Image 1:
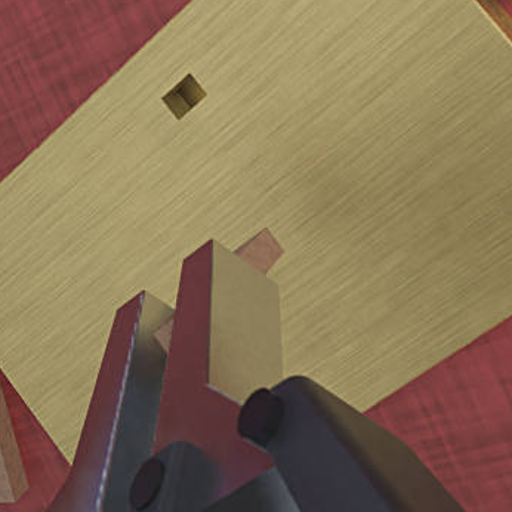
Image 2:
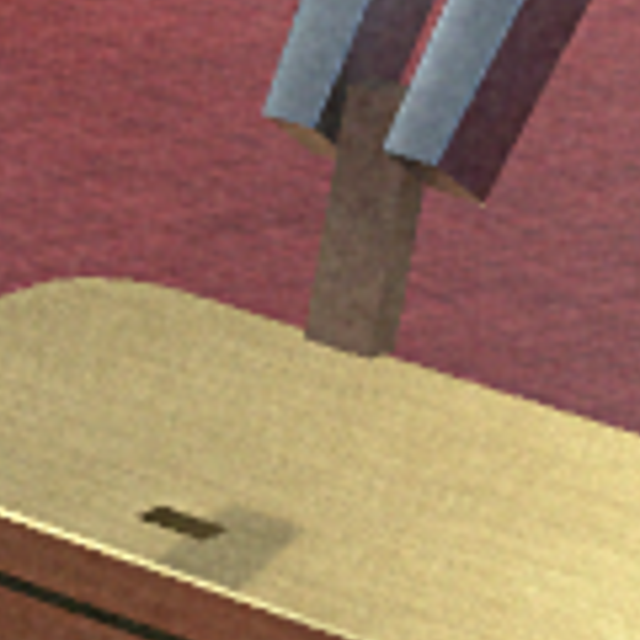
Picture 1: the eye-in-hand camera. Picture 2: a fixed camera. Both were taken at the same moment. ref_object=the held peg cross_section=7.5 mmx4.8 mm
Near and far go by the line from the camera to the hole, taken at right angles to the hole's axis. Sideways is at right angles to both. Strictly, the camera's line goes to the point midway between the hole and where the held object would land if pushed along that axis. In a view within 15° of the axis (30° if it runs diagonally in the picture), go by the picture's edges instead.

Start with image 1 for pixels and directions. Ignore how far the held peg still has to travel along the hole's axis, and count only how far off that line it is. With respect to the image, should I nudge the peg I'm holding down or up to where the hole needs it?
up
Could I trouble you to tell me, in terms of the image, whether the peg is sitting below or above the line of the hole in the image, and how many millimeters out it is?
Below, 27.6 mm
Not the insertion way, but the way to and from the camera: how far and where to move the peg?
1.1 mm farther from the camera
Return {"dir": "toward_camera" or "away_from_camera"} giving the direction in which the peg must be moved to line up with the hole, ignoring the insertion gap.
{"dir": "away_from_camera"}
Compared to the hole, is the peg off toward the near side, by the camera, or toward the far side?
Toward the near side, 1.1 mm.
